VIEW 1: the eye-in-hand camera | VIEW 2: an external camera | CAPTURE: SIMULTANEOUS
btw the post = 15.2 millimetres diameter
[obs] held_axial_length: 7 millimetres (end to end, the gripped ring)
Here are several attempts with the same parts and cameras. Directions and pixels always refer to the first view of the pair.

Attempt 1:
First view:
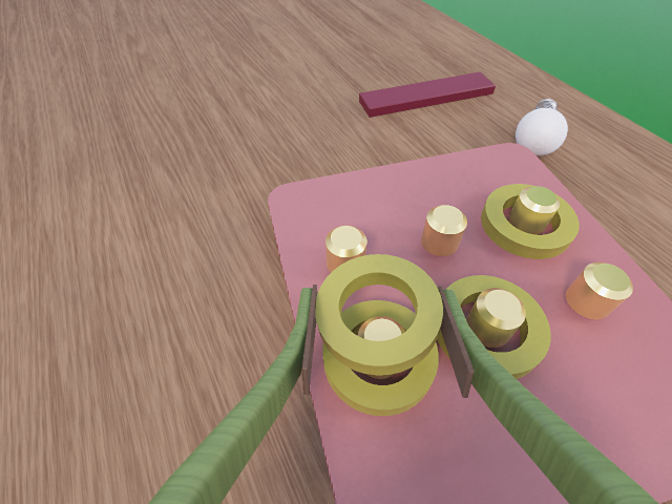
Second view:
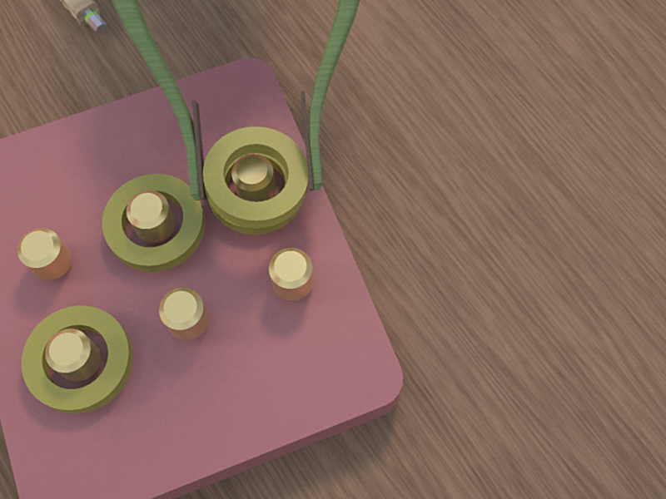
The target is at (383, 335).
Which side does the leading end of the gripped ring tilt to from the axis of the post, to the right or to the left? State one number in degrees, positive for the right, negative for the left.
5
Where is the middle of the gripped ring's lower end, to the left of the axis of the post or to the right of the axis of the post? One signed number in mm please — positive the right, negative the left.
-2.5
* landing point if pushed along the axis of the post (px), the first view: (377, 318)

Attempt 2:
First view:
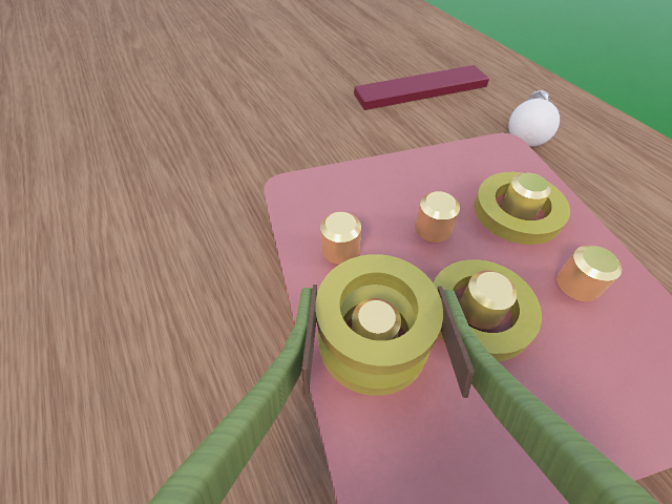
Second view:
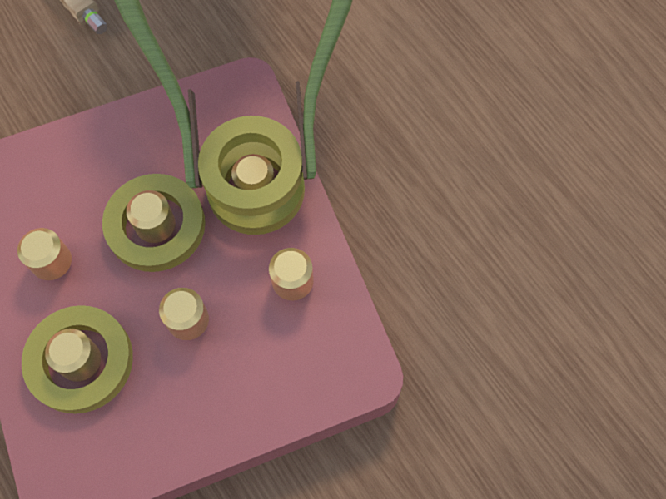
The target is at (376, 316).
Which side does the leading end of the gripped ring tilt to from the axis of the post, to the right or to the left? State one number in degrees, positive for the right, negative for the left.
0
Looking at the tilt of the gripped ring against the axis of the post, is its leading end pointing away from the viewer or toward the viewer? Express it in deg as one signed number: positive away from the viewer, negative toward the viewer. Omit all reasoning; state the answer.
0
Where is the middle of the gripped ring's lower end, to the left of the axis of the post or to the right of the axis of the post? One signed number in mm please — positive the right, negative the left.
0.0
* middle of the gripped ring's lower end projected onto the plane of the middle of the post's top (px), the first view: (376, 316)

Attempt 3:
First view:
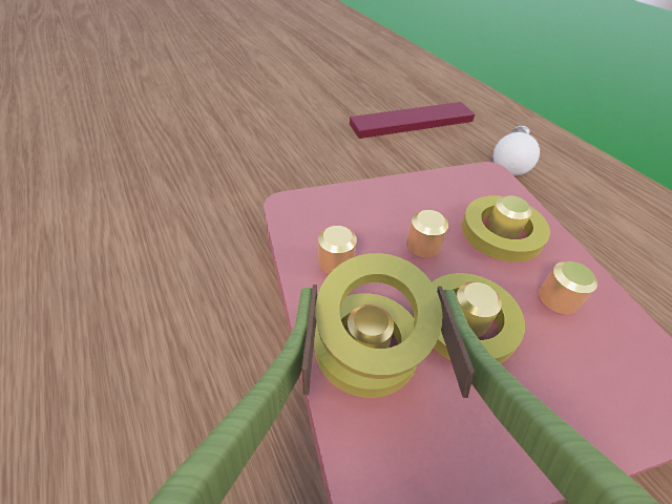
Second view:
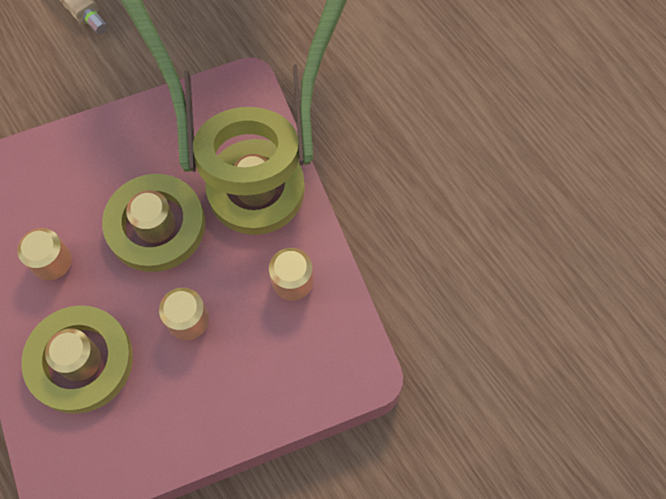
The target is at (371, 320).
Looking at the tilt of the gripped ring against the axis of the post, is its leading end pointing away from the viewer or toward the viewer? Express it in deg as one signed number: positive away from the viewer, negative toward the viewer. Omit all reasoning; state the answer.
16
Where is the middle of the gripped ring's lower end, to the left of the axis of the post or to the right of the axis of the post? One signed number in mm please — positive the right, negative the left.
1.5
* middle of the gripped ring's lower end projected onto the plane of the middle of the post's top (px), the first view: (374, 326)

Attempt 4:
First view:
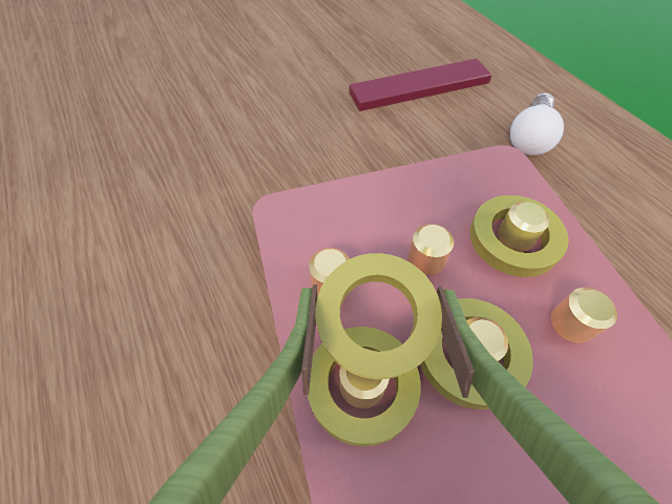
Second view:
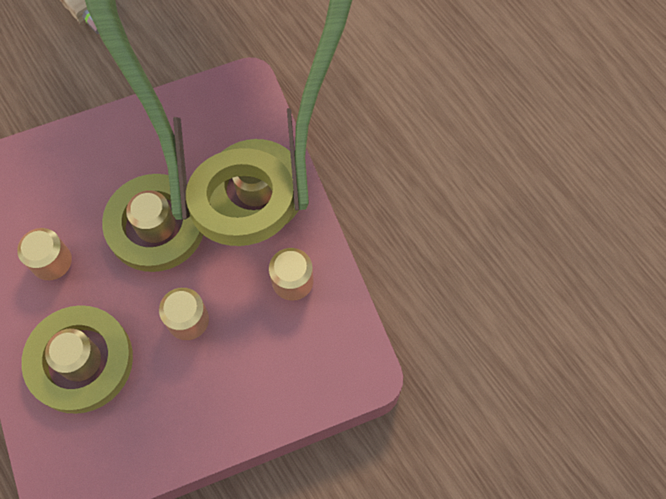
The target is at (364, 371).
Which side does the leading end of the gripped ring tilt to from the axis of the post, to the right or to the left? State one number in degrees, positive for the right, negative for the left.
-2
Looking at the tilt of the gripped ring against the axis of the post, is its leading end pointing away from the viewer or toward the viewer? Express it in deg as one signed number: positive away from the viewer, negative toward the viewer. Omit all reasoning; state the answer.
11
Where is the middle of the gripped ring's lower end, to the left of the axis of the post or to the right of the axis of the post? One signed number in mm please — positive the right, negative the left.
0.4
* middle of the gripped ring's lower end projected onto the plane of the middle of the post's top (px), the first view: (375, 324)

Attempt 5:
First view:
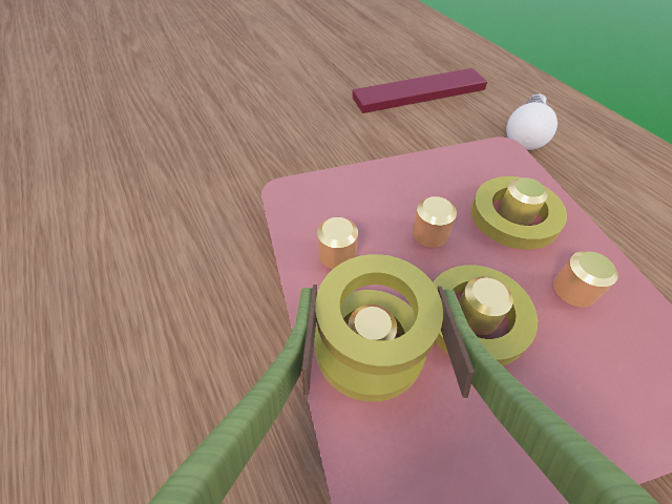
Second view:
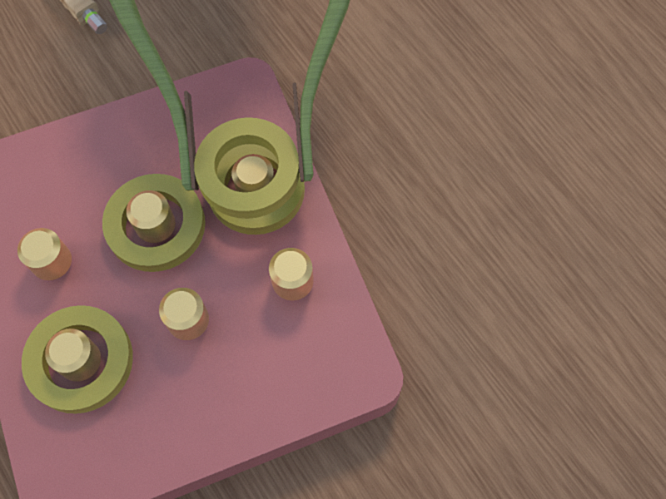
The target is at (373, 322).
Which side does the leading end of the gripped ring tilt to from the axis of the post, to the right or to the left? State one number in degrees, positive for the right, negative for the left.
0
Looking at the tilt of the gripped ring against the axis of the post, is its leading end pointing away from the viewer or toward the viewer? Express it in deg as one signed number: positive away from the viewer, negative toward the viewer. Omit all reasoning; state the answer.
0
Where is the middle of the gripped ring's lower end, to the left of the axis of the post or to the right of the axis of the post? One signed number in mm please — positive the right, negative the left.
0.9
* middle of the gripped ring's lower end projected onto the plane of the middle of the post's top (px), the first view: (376, 318)
